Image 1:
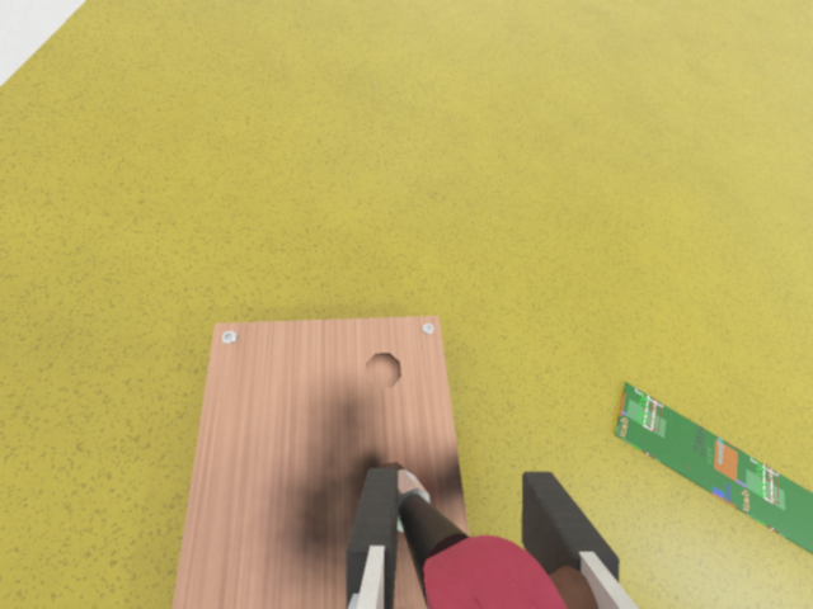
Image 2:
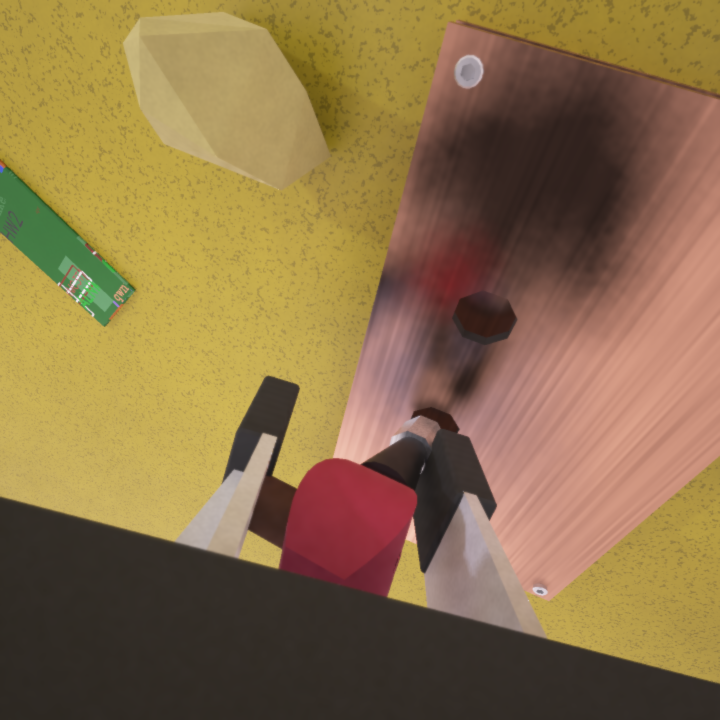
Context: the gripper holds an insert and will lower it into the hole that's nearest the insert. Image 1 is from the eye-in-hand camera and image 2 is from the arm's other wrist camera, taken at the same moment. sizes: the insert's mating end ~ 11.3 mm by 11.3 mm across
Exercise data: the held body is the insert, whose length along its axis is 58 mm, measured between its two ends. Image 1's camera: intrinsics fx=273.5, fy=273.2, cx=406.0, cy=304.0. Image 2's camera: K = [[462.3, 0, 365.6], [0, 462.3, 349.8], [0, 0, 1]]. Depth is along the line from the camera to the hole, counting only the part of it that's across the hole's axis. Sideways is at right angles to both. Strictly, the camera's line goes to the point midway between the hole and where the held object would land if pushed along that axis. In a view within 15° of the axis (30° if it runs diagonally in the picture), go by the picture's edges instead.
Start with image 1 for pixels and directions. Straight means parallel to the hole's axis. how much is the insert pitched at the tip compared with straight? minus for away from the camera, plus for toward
+21°
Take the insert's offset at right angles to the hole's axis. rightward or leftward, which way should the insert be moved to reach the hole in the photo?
leftward
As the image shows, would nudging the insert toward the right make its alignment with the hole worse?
Yes
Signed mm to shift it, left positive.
1 mm
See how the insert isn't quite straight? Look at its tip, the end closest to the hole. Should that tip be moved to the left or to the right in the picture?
Right
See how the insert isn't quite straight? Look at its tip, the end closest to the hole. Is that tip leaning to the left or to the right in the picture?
Left
